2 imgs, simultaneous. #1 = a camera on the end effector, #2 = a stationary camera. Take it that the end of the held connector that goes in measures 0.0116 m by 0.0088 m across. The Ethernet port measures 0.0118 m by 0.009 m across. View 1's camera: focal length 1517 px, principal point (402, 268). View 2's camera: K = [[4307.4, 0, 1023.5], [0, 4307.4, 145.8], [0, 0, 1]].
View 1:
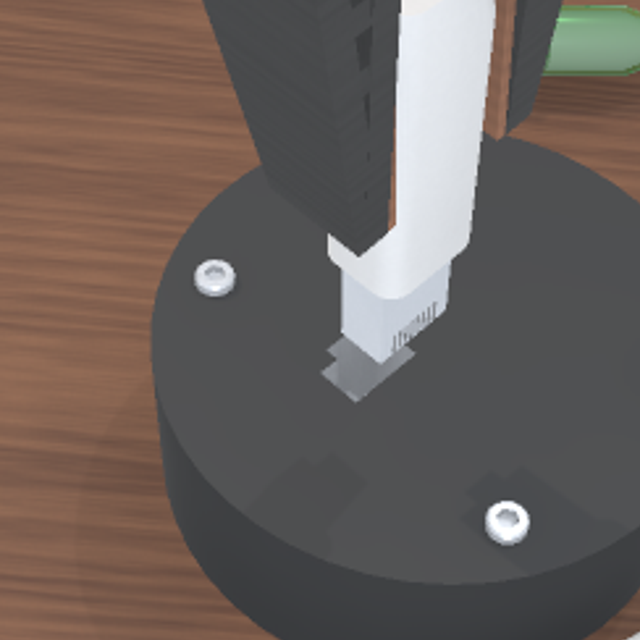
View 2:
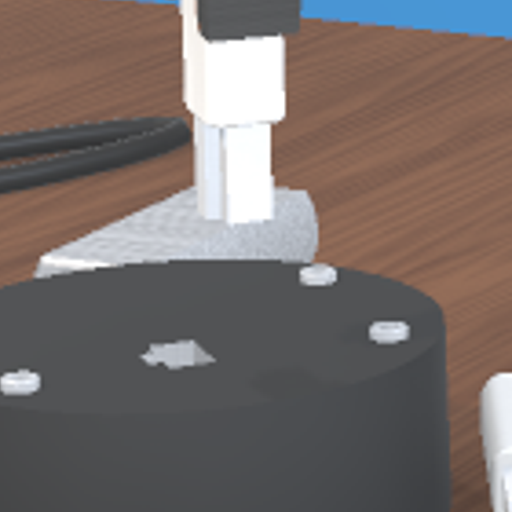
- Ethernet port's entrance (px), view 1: (368, 363)
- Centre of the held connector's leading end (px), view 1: (394, 322)
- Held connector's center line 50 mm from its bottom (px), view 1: (411, 18)
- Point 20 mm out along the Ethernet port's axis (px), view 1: (375, 271)
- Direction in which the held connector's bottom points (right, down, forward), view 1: [-0.04, 0.62, 0.79]
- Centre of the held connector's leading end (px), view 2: (239, 212)
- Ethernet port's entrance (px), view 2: (181, 354)
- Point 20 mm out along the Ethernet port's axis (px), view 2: (174, 223)
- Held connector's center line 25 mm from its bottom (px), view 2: (232, 47)
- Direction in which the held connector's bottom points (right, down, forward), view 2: [-0.01, 0.96, 0.28]
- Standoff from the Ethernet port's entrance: 21.9 mm
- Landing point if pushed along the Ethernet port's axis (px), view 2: (246, 356)
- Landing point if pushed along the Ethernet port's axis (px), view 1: (384, 421)
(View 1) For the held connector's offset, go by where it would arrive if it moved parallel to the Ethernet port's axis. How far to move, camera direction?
9.4 mm away from the camera.
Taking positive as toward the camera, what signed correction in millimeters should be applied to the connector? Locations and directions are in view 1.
-9.4 mm
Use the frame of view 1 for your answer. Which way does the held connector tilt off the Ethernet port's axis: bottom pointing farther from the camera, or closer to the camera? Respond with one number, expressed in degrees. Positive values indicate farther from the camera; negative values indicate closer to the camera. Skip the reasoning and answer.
2
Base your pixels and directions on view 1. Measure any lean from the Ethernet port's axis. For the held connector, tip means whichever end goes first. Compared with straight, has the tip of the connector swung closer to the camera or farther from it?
farther
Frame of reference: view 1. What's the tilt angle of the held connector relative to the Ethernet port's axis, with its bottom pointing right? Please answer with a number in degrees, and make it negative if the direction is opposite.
1
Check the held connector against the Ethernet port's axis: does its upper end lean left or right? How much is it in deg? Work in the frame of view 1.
Left, 1°
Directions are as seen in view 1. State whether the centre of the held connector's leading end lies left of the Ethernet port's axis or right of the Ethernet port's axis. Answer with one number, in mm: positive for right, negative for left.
2.8
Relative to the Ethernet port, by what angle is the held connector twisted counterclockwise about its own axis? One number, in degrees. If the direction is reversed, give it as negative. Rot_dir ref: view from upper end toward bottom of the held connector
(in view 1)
0
